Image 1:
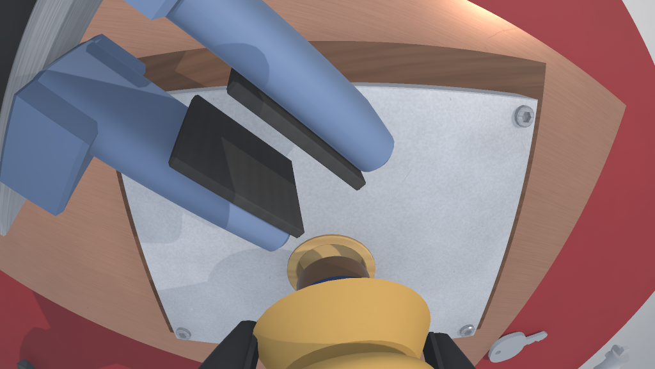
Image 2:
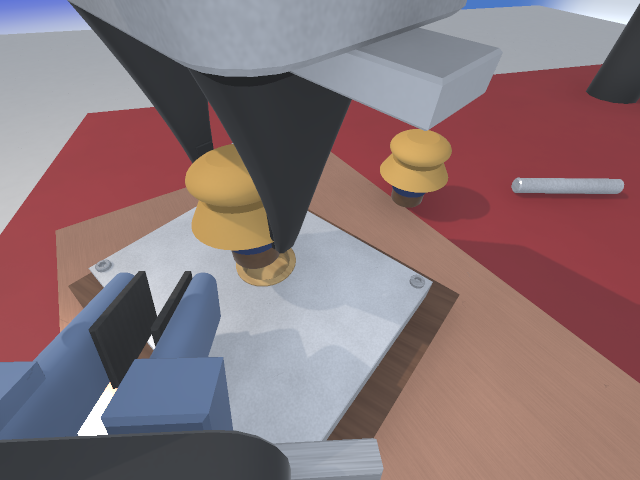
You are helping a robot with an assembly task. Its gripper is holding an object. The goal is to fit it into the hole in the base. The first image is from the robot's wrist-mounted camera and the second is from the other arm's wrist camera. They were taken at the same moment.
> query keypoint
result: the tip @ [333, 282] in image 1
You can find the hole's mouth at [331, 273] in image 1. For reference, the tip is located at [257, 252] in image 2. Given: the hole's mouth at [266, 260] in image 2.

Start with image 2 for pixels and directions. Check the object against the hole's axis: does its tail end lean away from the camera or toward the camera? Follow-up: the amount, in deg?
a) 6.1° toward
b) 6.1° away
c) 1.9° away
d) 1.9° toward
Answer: b
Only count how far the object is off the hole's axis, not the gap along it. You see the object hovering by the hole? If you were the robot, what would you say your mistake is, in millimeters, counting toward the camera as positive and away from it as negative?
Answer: +1.5 mm
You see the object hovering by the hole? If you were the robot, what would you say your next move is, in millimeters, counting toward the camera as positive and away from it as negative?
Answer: -1.5 mm
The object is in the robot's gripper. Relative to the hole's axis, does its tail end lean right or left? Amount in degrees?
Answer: left, 0.3°
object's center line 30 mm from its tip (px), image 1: [348, 367]
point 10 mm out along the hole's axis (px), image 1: [332, 294]
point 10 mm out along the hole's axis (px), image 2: [263, 246]
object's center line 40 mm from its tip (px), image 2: [238, 175]
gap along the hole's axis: 8.6 mm
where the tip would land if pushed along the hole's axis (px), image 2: [260, 264]
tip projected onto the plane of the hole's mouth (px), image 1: [332, 265]
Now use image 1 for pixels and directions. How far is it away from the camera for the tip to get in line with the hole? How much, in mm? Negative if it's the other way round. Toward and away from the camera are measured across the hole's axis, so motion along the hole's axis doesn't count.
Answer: 3.3
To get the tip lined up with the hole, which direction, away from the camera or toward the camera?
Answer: away
